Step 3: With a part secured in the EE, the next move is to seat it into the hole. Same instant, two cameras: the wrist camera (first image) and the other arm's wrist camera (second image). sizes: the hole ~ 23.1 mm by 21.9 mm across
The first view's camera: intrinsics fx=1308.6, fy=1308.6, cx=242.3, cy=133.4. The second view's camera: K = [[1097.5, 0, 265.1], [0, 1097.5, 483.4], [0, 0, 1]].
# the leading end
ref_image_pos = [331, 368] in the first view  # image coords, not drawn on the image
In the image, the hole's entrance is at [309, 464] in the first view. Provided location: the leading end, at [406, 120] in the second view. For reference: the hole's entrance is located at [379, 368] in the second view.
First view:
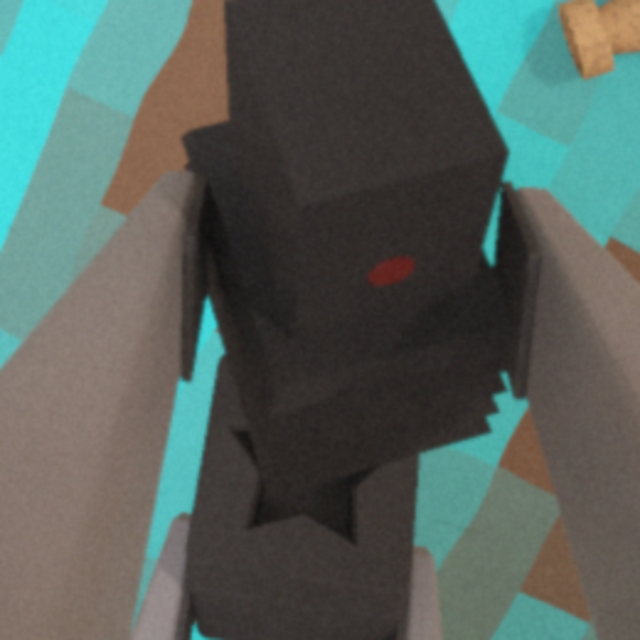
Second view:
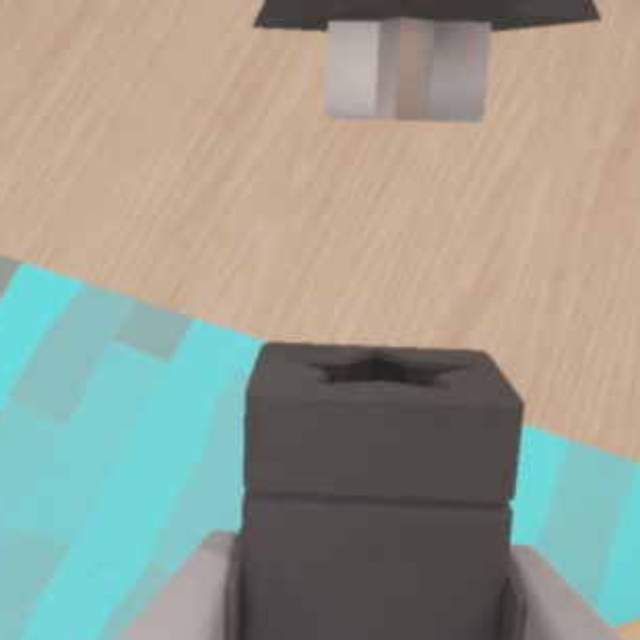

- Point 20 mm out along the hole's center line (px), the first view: [315, 408]
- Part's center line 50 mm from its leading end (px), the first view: [352, 152]
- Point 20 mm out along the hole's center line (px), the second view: [389, 203]
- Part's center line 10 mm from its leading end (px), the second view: [412, 29]
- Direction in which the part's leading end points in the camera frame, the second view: [-0.02, 0.95, 0.32]
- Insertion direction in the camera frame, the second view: [-0.03, 0.95, 0.30]
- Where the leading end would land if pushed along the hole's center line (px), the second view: [390, 366]
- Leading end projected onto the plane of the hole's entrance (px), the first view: [321, 455]

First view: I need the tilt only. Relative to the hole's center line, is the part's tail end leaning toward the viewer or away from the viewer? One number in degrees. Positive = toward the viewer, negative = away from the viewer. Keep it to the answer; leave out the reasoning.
1

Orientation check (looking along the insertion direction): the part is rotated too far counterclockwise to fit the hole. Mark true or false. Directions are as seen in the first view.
True

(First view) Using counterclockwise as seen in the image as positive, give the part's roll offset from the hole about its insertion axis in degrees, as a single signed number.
25

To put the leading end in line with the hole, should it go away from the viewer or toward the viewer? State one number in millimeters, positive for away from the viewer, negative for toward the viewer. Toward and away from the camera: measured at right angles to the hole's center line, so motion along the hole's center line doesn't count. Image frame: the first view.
-1.5

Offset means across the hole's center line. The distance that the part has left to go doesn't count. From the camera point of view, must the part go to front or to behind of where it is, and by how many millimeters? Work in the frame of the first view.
To front, 1.5 mm
